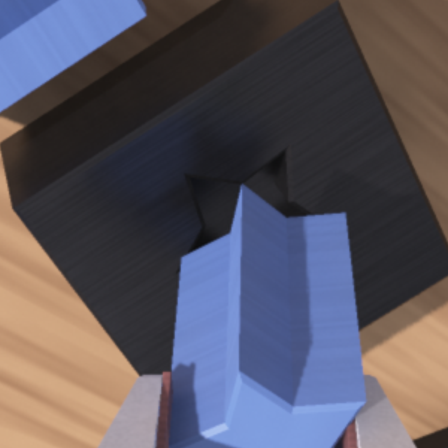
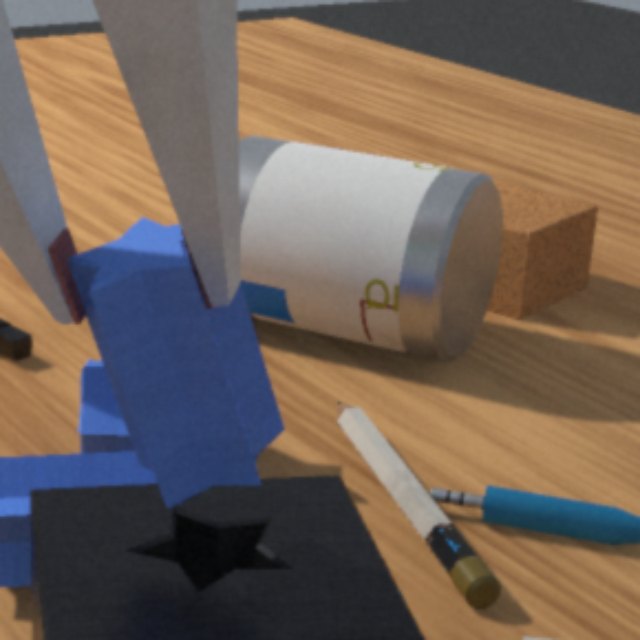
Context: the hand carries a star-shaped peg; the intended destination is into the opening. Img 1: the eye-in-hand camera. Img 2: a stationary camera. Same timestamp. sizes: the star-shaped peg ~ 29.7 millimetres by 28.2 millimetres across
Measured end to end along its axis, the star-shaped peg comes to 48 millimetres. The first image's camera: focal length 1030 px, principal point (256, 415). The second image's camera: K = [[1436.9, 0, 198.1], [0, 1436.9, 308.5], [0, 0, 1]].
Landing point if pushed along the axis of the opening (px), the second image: (210, 539)
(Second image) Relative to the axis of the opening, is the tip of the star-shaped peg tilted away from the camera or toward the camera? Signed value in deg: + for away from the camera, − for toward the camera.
+6
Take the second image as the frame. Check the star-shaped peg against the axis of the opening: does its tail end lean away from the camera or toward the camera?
Toward
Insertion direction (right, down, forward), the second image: [-0.03, 0.93, 0.36]
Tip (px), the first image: (270, 254)
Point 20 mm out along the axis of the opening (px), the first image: (281, 272)
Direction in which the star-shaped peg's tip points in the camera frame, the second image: [0.28, 0.86, 0.42]
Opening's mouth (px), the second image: (212, 545)
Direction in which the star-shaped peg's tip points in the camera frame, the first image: [0.00, -0.70, 0.72]
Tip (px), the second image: (213, 464)
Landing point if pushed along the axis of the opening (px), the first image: (245, 218)
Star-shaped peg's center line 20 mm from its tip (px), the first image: (271, 327)
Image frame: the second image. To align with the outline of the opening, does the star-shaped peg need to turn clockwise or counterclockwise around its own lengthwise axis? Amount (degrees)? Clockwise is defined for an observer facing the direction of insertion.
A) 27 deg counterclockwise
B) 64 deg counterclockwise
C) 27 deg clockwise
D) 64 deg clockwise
A
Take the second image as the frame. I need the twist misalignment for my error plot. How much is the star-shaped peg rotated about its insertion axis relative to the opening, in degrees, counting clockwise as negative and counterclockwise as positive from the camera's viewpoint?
-27°
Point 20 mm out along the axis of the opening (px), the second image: (216, 455)
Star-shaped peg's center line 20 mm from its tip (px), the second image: (184, 377)
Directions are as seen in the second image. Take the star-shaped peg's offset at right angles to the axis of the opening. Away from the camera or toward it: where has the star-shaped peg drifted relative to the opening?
Away from it
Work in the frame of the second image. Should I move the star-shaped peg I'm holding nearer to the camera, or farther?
I should move it nearer.
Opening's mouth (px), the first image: (251, 228)
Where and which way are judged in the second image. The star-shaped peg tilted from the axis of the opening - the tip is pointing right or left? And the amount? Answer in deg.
Right, 18 deg
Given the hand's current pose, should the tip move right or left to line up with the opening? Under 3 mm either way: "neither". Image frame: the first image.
neither
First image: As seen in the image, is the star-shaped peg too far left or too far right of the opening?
Too far left
